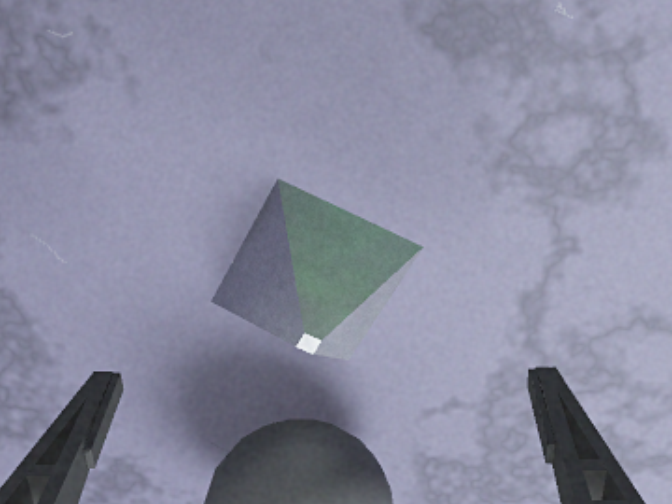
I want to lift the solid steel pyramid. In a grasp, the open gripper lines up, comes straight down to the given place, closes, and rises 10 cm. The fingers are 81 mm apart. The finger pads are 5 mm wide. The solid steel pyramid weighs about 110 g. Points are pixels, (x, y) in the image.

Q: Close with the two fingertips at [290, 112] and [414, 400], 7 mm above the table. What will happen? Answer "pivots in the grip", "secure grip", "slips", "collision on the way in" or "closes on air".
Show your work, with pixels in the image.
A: Way in: clear.
The fingers overlap it by 12 mm from their tips.
They meet a corner or a slope.
That's too steep for friction to hold.
Answer: slips
